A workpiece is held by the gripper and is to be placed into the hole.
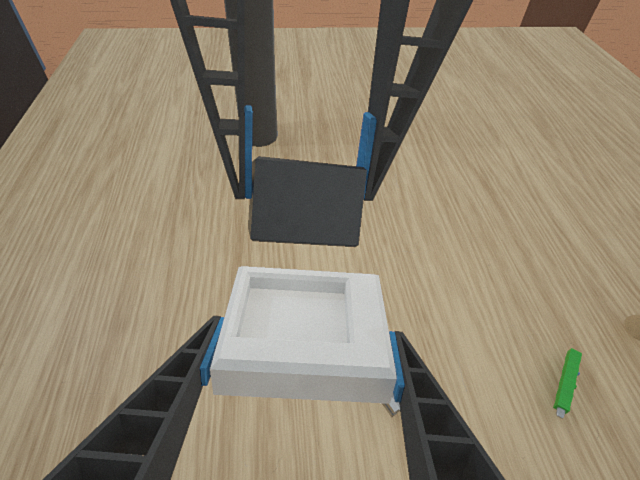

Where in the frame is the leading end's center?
[299, 238]
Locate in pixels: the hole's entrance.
[296, 304]
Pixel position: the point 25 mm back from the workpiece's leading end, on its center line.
[305, 162]
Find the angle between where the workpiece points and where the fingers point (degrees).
21 degrees
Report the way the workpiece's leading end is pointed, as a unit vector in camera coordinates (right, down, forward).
[-0.09, 0.99, 0.14]
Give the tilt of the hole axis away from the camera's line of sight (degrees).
46 degrees
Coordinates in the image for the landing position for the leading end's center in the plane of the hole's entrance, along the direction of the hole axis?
[295, 304]
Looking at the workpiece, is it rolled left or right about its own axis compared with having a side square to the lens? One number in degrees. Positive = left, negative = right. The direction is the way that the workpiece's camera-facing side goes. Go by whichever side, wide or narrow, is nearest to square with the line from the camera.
-10
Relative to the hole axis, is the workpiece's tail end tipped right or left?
Right
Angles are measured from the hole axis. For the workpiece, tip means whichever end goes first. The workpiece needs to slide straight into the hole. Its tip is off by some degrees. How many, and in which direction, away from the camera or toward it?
26 degrees, toward the camera.
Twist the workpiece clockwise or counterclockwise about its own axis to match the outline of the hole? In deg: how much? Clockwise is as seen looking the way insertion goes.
Clockwise, 10 degrees
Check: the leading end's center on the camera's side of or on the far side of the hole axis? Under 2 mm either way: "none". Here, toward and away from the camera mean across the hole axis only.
none
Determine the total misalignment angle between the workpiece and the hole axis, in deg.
26 degrees
